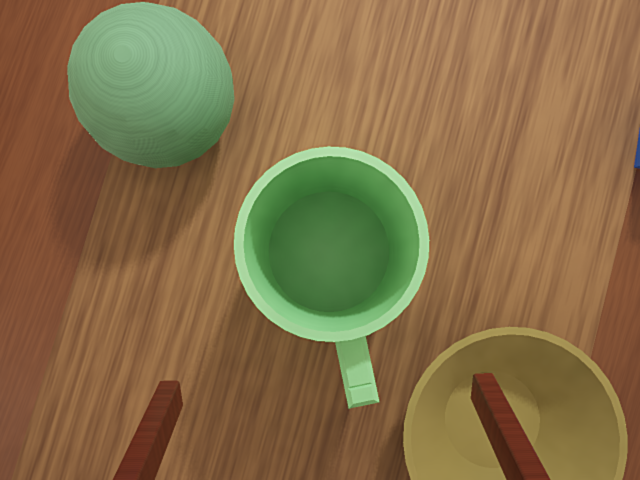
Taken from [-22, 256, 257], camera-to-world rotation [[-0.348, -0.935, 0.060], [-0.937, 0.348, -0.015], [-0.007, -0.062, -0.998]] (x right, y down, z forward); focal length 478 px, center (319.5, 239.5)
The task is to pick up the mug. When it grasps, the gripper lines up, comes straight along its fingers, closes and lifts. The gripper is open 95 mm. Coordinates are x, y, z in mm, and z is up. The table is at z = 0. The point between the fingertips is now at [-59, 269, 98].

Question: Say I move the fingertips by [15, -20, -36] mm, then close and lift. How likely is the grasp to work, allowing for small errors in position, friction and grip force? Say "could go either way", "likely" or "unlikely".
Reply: likely

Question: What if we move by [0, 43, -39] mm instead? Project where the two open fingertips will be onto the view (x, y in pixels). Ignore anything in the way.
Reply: [111, 405] and [343, 400]

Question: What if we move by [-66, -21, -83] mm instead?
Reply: [315, 463] and [507, 459]

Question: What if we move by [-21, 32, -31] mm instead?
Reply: [145, 453] and [389, 448]

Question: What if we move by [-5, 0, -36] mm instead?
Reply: [212, 381] and [448, 376]

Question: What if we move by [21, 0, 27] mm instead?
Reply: [126, 345] and [473, 336]

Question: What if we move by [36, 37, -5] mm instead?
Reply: [49, 327] and [325, 320]

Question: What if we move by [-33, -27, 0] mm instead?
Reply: [294, 461] and [588, 454]
